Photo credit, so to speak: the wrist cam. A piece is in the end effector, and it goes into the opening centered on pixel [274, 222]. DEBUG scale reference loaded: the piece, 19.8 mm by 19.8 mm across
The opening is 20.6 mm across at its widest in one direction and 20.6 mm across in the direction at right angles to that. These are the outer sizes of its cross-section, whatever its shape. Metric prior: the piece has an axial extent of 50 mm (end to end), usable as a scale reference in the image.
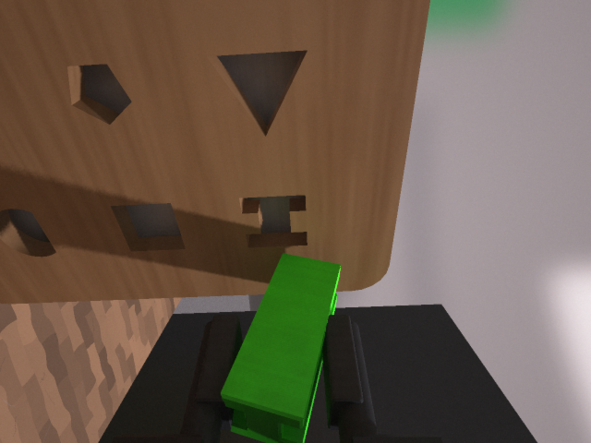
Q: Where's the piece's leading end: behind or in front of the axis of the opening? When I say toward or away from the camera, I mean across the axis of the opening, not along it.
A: Behind

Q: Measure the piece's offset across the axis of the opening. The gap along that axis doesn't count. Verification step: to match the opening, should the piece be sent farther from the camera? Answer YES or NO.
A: NO

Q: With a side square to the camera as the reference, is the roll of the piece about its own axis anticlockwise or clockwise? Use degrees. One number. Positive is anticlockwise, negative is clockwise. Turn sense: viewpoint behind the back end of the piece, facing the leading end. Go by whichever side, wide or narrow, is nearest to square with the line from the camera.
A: 11

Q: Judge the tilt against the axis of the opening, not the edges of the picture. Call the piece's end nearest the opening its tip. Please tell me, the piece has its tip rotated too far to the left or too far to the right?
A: Too far to the right.

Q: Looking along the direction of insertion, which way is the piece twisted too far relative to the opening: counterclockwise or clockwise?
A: clockwise

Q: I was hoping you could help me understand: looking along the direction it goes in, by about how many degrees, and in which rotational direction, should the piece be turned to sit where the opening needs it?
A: 3° counterclockwise

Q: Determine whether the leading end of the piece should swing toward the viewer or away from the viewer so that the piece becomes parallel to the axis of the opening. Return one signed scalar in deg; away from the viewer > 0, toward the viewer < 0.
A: 1
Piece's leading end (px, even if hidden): (310, 277)
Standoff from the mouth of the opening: 4.7 mm
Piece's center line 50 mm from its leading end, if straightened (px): (319, 432)
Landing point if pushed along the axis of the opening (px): (310, 268)
